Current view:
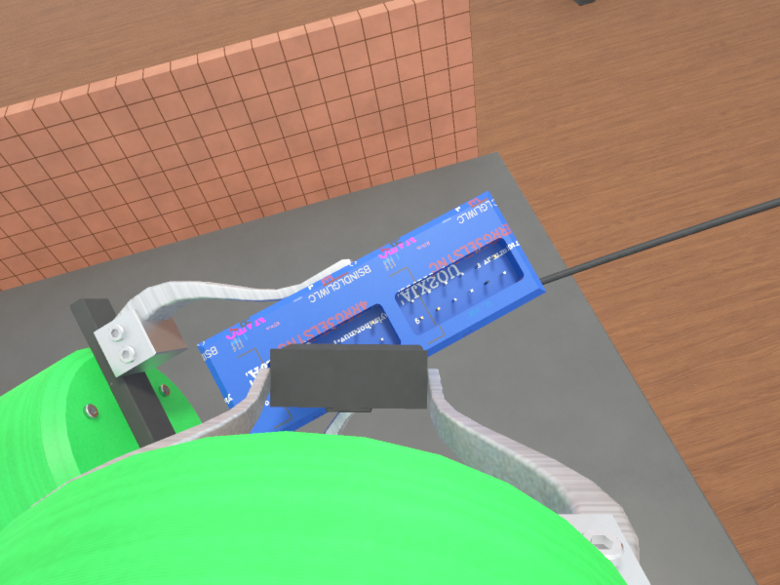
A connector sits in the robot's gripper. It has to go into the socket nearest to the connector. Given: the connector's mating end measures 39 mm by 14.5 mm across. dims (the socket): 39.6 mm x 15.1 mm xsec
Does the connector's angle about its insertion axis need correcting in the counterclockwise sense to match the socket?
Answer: Yes.
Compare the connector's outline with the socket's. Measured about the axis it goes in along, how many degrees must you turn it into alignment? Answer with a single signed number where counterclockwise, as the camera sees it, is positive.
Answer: +29 degrees
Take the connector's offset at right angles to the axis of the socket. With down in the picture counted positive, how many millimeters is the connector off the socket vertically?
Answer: 4.7 mm
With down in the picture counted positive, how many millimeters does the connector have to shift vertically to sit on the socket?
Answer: -4.7 mm
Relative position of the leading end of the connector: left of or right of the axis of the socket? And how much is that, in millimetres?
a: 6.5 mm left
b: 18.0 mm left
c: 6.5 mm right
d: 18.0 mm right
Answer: c
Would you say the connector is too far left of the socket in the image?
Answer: No
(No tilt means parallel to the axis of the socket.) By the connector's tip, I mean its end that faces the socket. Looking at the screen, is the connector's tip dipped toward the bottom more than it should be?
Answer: No
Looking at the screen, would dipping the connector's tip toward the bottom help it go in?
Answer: Yes
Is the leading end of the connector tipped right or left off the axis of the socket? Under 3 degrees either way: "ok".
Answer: right
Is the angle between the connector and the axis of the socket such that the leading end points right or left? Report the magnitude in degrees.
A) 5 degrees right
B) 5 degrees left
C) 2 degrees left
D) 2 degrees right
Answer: A
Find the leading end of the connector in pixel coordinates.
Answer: x=354, y=369
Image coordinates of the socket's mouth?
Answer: x=334, y=353
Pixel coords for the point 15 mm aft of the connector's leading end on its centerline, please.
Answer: x=349, y=377
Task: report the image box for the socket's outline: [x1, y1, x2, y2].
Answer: [265, 301, 403, 407]
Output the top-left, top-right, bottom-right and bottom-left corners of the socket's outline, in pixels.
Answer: x=265, y=363, x=379, y=301, x=403, y=344, x=288, y=407
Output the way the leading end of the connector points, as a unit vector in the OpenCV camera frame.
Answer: [0.04, -0.03, 1.00]
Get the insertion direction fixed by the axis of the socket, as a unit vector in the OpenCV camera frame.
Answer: [-0.04, 0.11, 0.99]
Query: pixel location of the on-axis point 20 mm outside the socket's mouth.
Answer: x=330, y=352
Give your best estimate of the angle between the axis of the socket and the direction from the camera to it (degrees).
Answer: 3 degrees
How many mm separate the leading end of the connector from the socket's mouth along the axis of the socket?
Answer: Hard to tell from nearly end-on: about 3 to 23 mm. A look from the side would help.
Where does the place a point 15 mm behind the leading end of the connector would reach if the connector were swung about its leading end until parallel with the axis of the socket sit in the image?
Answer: x=354, y=369
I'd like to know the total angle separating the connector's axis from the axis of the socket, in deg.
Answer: 9 degrees
